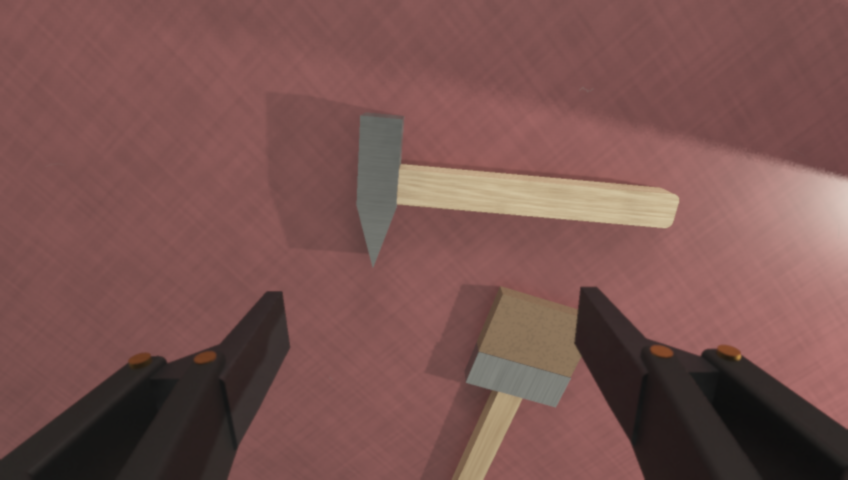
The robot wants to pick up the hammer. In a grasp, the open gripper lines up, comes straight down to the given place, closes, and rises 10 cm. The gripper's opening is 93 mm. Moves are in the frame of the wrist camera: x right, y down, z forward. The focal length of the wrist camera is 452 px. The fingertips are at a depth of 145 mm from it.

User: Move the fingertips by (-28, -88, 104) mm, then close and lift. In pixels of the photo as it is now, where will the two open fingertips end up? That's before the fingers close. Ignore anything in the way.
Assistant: (293, 127) and (462, 124)

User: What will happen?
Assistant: It's held firmly, and lifts cleanly.

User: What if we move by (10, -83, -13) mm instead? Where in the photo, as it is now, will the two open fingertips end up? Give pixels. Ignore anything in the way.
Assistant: (308, 46) and (627, 39)

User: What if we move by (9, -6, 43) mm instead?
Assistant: (340, 288) and (564, 284)

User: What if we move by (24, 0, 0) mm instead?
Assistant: (361, 320) and (652, 316)

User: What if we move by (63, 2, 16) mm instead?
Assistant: (475, 319) and (737, 315)
